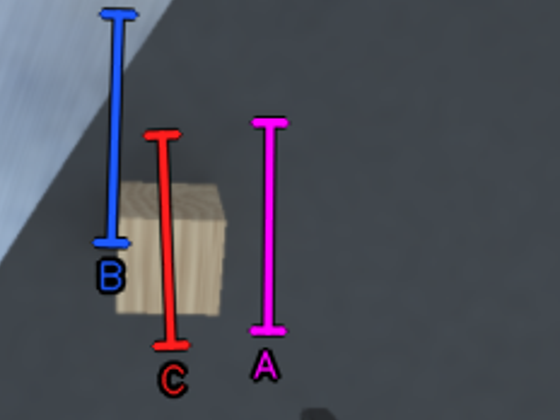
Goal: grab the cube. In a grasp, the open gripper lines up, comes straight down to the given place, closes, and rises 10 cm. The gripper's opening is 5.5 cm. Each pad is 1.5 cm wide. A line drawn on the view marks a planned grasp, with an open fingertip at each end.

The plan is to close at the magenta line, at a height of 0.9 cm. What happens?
The fingers miss it, and close on air.
